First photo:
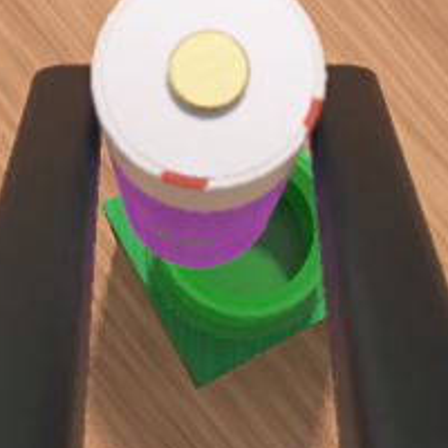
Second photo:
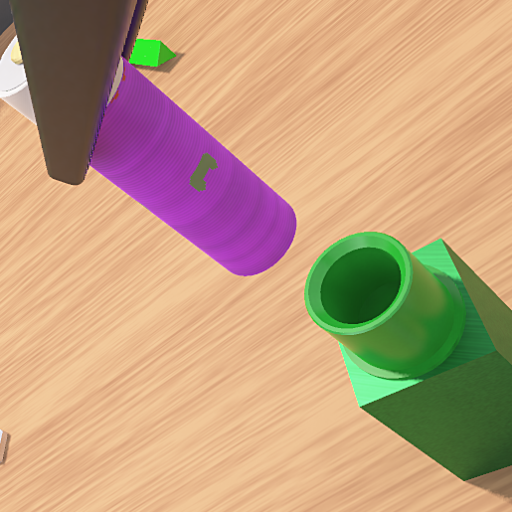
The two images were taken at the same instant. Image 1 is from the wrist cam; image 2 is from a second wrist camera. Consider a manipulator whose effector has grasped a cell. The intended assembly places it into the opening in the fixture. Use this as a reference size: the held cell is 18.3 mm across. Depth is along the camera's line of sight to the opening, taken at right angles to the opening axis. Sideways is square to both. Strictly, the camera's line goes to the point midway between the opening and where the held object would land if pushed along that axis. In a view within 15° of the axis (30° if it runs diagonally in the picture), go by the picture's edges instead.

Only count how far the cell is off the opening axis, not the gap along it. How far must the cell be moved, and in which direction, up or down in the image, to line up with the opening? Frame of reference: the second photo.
6 mm up
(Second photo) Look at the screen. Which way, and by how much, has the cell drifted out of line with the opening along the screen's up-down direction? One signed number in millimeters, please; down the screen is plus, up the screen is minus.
+6 mm
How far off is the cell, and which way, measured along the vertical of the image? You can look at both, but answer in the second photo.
6 mm toward the bottom
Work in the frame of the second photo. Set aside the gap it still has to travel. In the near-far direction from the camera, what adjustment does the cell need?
Move it farther from the camera.
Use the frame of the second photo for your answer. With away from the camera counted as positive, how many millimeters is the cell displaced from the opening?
-5 mm
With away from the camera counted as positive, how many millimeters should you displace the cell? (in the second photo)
5 mm
